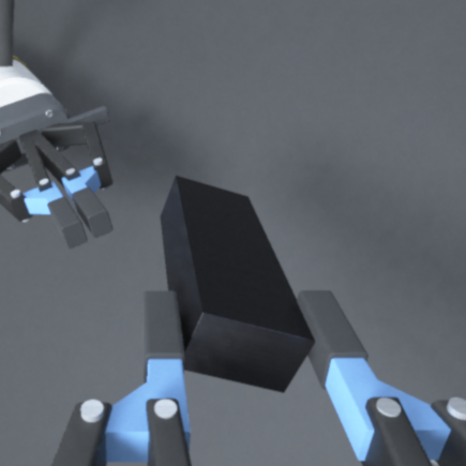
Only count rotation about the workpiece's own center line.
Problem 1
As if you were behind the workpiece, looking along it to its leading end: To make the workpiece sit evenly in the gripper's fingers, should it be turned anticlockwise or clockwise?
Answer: anticlockwise

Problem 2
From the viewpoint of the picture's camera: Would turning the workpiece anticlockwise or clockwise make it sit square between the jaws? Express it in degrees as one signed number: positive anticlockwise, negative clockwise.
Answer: 17

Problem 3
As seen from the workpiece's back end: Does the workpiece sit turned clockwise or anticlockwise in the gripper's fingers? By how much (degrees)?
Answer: clockwise, 17°
